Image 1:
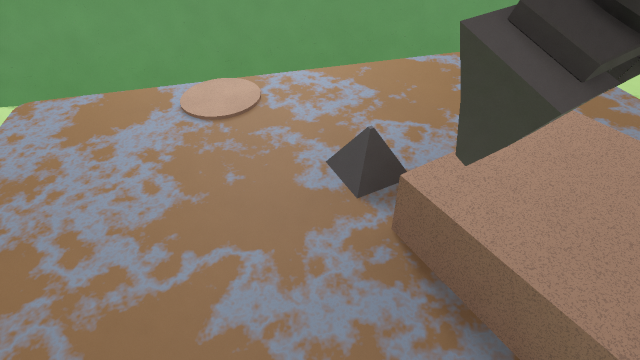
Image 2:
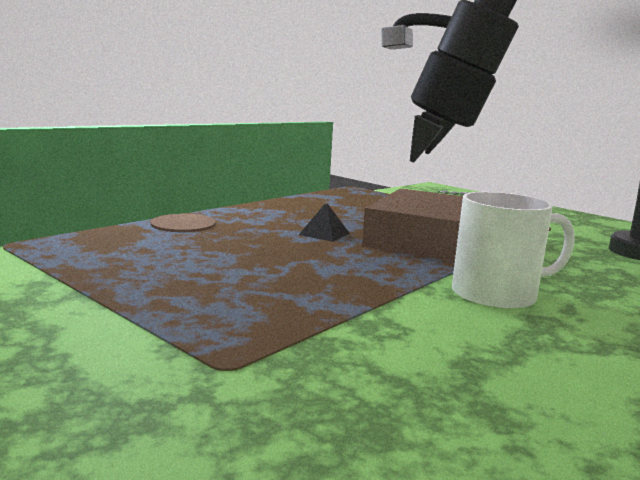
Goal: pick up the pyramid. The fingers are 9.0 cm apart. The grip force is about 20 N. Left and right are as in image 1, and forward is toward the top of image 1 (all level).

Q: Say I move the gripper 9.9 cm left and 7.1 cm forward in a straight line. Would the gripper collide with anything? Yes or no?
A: No
